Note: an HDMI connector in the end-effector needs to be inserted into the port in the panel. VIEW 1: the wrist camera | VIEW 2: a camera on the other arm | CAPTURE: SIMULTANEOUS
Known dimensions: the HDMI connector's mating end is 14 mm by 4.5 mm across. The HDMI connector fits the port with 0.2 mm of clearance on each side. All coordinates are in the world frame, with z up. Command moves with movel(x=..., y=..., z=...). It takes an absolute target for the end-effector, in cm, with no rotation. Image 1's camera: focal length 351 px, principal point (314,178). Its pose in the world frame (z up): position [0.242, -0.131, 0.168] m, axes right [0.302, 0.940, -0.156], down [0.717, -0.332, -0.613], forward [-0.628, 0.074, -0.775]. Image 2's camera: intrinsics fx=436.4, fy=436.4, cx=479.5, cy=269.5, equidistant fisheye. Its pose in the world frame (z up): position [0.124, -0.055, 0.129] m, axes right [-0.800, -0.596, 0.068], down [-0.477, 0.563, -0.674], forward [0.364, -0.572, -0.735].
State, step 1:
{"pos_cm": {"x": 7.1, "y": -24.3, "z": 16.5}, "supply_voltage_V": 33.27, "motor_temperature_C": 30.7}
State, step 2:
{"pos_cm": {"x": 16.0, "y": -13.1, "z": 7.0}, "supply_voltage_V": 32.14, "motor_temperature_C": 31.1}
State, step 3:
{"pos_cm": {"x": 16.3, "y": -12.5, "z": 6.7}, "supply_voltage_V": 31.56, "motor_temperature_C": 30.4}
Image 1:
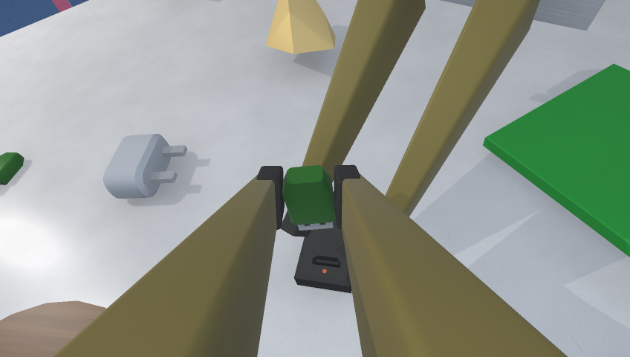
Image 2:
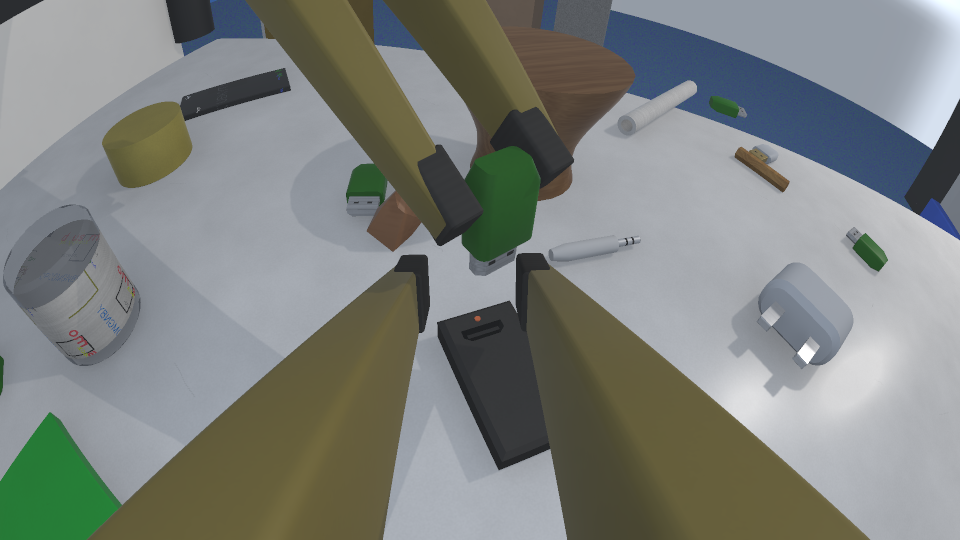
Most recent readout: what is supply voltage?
31.56 V
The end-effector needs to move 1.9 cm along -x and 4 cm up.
movel(x=14.4, y=-12.5, z=10.7)
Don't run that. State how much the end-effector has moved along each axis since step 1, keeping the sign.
{"x": 9.2, "y": 11.8, "z": -9.8}
